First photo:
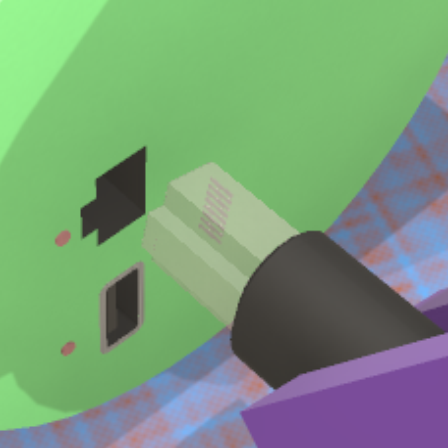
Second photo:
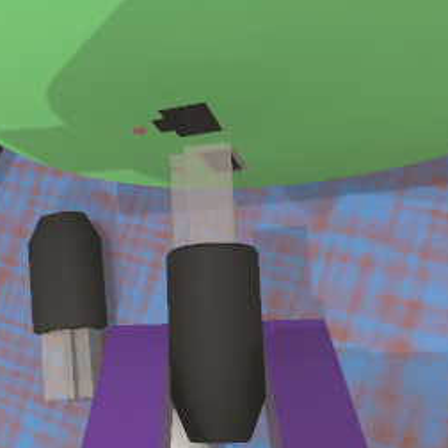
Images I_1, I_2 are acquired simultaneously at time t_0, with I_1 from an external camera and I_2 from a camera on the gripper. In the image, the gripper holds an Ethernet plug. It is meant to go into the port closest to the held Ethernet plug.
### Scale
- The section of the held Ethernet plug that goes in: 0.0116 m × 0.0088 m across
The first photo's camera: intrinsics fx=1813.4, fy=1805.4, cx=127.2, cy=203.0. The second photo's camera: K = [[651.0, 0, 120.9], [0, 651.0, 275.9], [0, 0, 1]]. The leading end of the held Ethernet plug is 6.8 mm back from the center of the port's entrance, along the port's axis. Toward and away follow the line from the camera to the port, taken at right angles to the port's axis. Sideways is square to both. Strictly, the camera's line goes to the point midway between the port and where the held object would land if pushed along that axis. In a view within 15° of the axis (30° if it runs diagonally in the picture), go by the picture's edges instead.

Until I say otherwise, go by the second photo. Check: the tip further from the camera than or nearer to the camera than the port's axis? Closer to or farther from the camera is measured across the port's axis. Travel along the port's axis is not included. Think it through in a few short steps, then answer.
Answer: The second photo: tip at x=207, y=156, port at x=191, y=121
The first photo: tip at x=180, y=210, port at x=121, y=196
Let g be the gap along the axis, d the offset away from the second photo's camera, and s the offset to the right in the second photo
s ≈ 2.1 mm
In the second photo it looks 5.4 mm out along the axis: 0.93 g + 0.37 d = 5.4
In the first photo it looks -3.2 mm across the axis (down is positive): 0.65 d - 0.76 s = -3.2
Solving: g = 6.8 mm, d = -2.5 mm
So: Nearer
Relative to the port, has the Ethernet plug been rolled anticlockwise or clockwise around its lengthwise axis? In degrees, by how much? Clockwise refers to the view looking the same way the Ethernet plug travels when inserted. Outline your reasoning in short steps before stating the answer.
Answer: Across its tip, its midline runs from x=178, y=158 to x=237, y=154
Matched to the port, that would run from x=179, y=161 to x=236, y=152
So it's rolled about 13° clockwise
So: 13 degrees clockwise
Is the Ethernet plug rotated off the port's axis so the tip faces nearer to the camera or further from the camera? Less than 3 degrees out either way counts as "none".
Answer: none
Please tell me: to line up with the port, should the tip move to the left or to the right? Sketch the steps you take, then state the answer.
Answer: Tip at x=207, y=156, port at x=191, y=121
Gap along the axis ≈ 6.8 mm
Pushed straight in, it lands at x=205, y=113
Its miss has a component of 13.9 px to the right
Scale that way ≈ 6.54 px/mm
Offset = 13.9 / 6.54 = 2.1 mm
So: Left
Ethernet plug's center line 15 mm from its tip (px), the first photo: x=275, y=291
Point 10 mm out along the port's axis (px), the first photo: x=181, y=250
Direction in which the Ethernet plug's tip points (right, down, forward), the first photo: [-0.66, -0.57, 0.49]
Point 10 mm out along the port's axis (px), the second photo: x=194, y=182
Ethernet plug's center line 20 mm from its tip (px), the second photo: x=213, y=288
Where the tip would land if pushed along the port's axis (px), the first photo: x=139, y=173
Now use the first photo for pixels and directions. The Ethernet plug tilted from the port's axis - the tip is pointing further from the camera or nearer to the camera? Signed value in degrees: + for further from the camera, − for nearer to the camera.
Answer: 1
